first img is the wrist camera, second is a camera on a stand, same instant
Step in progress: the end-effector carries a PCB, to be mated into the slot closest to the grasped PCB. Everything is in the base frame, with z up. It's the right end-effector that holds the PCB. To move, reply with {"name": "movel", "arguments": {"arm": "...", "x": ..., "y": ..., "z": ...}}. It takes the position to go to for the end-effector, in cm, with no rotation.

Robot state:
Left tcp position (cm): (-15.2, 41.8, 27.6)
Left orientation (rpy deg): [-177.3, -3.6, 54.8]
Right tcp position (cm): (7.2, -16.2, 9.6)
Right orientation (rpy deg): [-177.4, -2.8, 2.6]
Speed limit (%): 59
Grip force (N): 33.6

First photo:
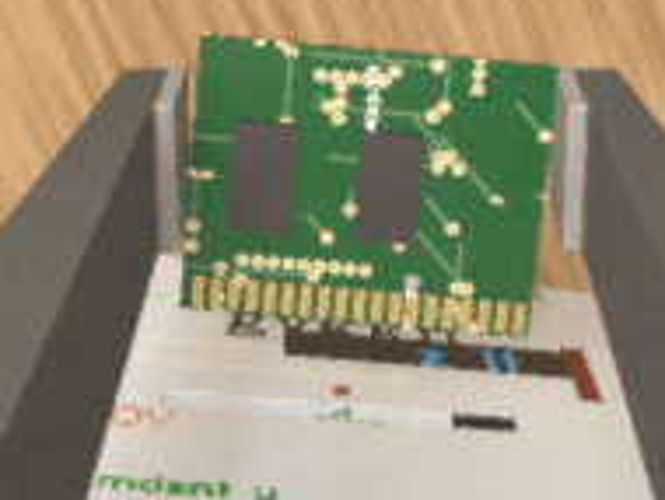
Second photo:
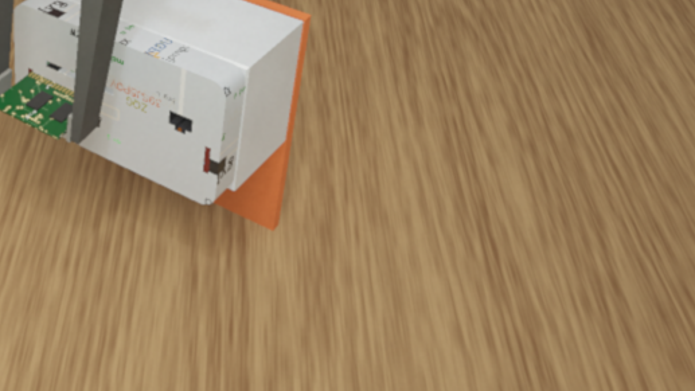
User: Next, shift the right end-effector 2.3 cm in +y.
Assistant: {"name": "movel", "arguments": {"arm": "right", "x": 7.2, "y": -13.9, "z": 9.6}}
